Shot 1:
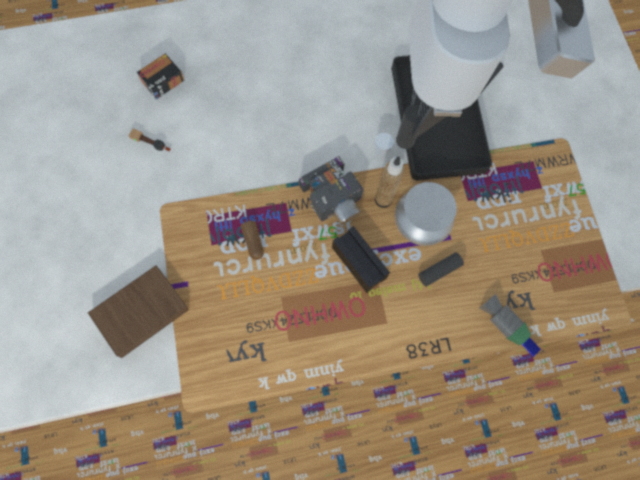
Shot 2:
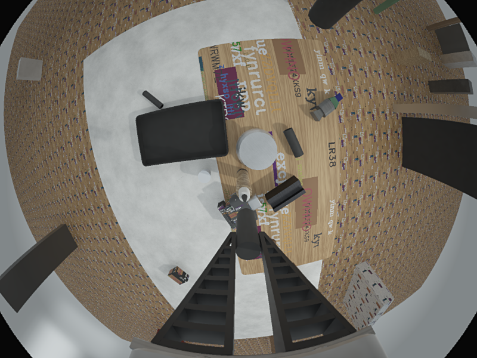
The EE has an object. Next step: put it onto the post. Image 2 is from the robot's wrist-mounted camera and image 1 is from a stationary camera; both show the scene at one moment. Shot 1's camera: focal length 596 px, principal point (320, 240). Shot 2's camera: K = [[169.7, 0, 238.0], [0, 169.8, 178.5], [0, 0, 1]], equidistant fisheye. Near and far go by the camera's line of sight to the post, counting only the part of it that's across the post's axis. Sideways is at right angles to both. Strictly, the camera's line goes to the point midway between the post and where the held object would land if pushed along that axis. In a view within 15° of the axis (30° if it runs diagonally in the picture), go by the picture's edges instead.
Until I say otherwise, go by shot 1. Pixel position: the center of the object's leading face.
(405, 140)

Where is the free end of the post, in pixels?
(398, 158)

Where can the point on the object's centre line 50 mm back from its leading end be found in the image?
(414, 114)

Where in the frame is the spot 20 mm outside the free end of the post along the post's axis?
(401, 149)

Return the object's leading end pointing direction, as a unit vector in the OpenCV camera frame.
[-0.03, 0.31, 0.95]

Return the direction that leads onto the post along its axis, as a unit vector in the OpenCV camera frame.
[-0.03, 0.30, 0.95]

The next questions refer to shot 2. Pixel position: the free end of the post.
(244, 200)

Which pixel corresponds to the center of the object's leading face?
(245, 216)

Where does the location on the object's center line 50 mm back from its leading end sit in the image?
(248, 249)

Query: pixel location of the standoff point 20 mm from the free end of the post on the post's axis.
(245, 207)

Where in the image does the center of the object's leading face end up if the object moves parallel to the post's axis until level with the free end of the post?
(244, 200)

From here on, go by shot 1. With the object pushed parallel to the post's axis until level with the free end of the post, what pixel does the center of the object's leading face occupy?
(398, 158)
